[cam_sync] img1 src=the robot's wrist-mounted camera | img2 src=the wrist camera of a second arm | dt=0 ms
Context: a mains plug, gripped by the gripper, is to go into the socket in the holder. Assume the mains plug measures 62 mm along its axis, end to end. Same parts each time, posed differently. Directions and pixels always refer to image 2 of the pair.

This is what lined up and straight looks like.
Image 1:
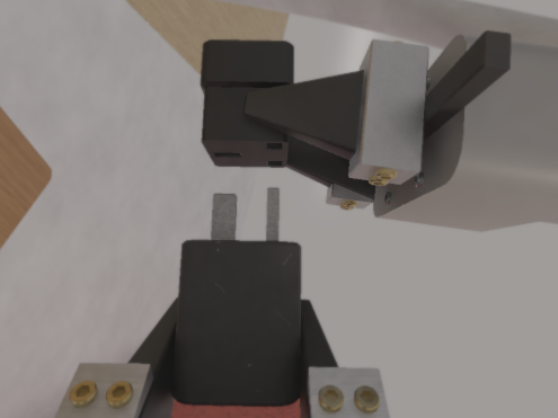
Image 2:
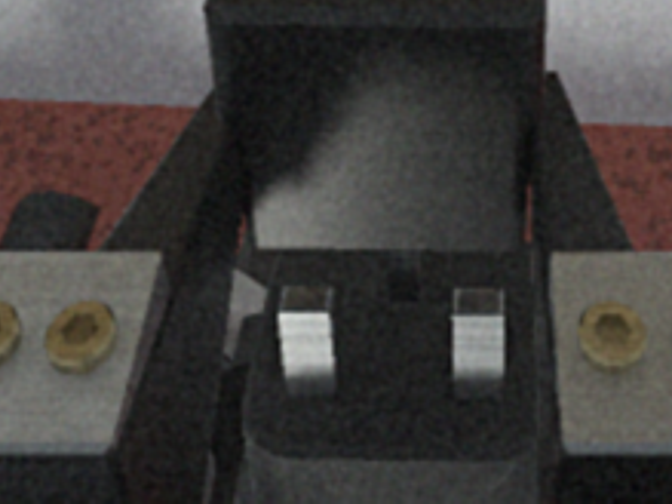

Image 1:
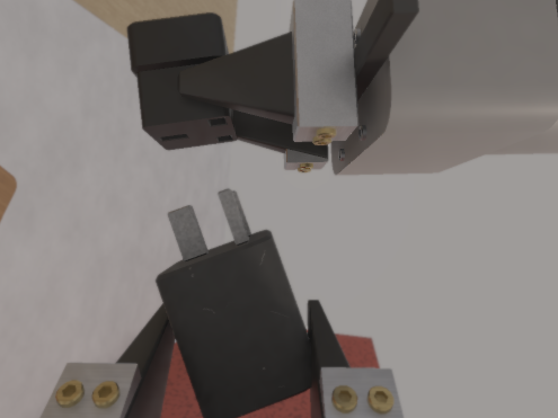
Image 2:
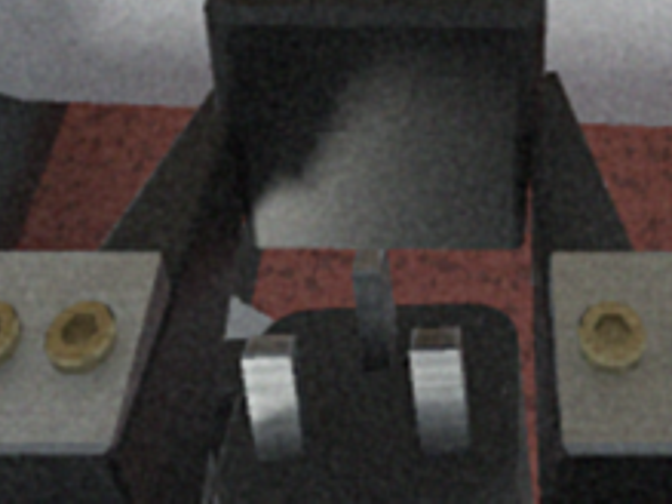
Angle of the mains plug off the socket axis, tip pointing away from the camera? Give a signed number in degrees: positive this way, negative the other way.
12
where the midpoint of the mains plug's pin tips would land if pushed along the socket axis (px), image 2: [353, 158]

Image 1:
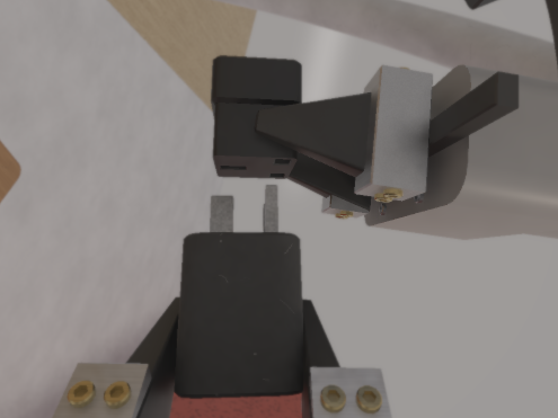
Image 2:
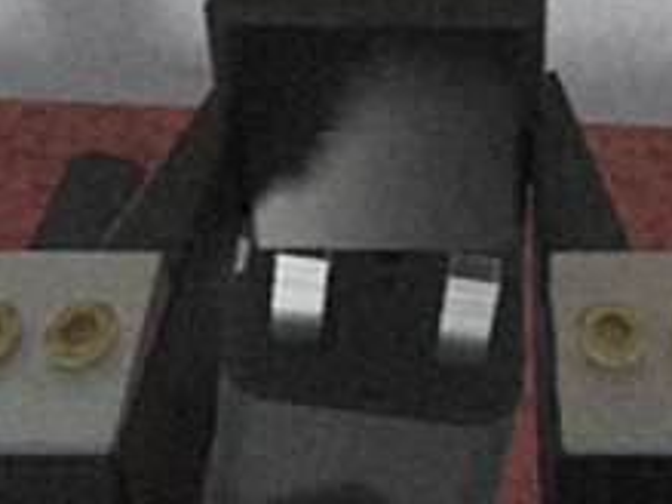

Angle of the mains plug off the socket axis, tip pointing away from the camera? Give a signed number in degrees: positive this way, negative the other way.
0
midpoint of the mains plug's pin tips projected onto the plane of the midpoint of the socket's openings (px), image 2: [396, 138]

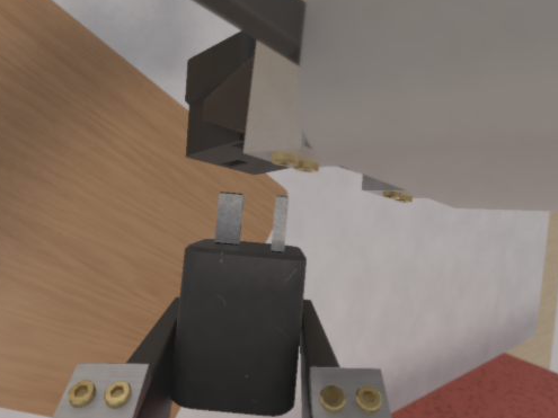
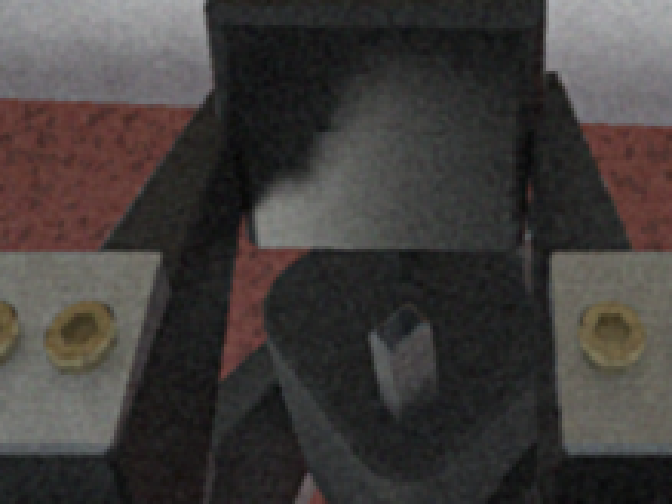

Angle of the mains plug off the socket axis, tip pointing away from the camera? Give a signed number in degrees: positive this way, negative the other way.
-8
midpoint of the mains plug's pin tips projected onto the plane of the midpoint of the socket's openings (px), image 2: [418, 158]

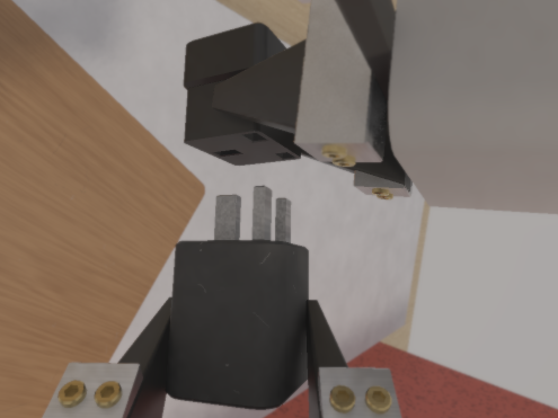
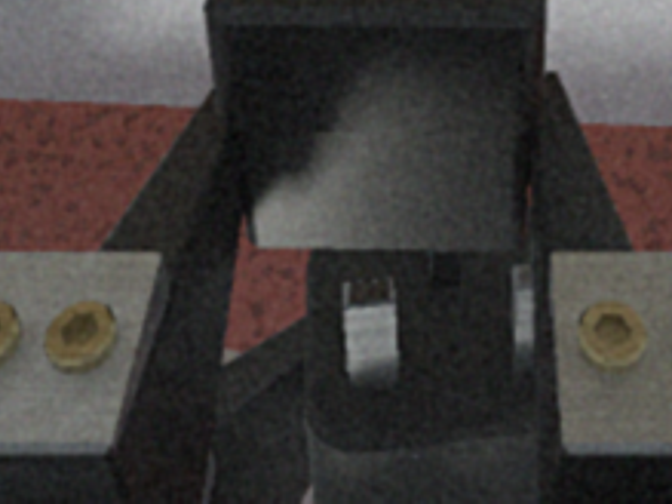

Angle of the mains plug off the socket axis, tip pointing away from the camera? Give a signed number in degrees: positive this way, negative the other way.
0
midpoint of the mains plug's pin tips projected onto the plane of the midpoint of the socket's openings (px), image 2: [446, 146]

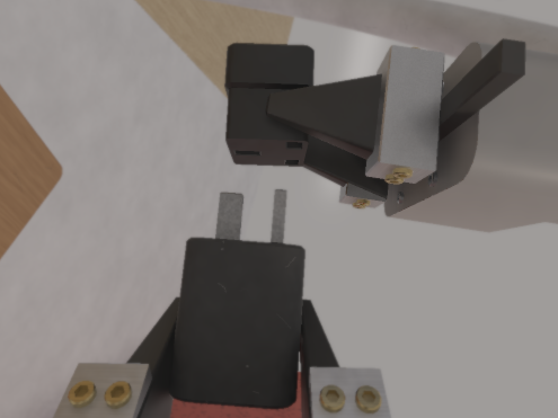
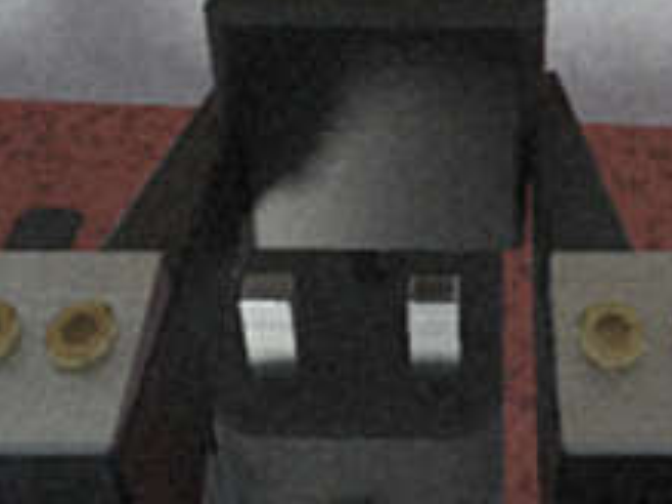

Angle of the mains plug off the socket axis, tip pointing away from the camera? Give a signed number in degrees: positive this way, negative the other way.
-2
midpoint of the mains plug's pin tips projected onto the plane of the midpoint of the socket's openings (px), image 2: [352, 134]
